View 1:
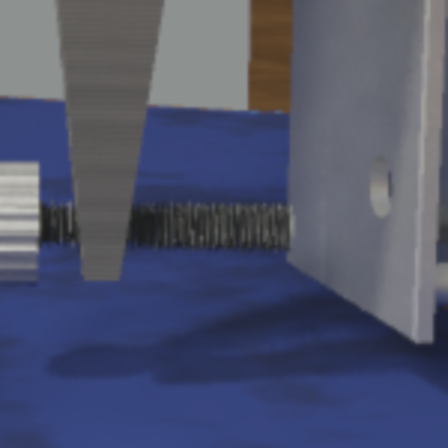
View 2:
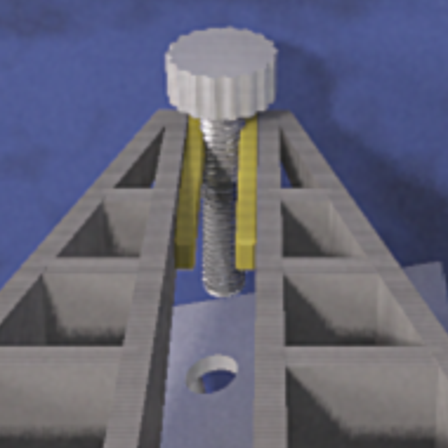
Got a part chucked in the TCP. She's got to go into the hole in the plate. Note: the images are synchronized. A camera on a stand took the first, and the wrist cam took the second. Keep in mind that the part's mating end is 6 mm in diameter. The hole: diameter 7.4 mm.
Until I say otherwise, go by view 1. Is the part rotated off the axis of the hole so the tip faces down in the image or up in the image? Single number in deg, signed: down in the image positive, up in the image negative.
3
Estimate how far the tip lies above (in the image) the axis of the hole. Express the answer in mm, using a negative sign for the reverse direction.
-4.6
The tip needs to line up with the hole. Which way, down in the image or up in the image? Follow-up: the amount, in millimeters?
Up, 4.6 mm
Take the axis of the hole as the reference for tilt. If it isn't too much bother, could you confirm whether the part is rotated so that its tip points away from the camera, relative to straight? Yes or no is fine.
No
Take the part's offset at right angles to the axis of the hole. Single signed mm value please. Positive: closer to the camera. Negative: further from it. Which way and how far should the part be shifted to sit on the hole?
4.8
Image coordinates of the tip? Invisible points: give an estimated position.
(290, 228)
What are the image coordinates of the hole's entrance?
(380, 186)
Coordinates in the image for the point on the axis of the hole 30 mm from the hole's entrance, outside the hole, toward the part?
(136, 194)
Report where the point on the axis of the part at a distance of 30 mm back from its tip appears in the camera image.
(36, 224)
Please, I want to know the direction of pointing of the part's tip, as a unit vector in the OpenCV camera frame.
[0.98, 0.01, 0.19]
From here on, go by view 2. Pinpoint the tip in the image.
(224, 284)
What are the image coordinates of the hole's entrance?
(211, 374)
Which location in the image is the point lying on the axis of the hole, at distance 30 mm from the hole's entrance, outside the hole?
(161, 186)
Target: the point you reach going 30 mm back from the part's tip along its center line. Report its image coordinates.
(222, 91)
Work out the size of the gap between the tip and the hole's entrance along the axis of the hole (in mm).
9.9 mm
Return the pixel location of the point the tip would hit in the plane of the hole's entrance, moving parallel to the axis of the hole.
(239, 342)
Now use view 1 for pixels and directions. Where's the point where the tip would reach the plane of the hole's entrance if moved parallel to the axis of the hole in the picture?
(367, 225)
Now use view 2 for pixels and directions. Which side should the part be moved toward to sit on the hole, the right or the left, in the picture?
left
